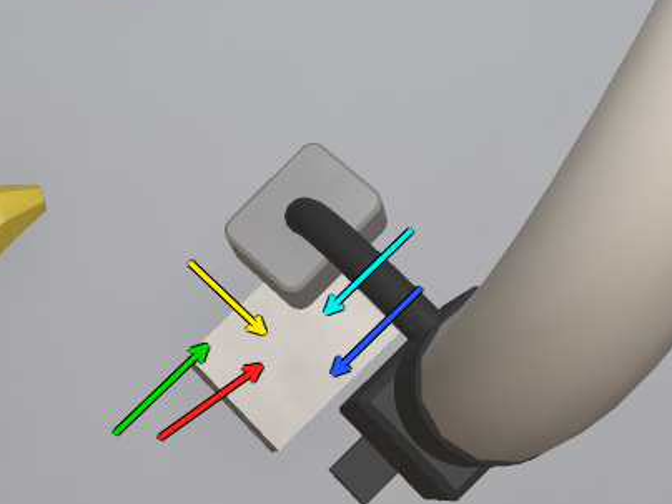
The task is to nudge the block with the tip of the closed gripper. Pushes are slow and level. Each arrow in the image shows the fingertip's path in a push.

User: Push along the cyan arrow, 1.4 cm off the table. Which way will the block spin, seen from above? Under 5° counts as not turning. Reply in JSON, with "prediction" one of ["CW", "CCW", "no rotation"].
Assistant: {"prediction": "no rotation"}
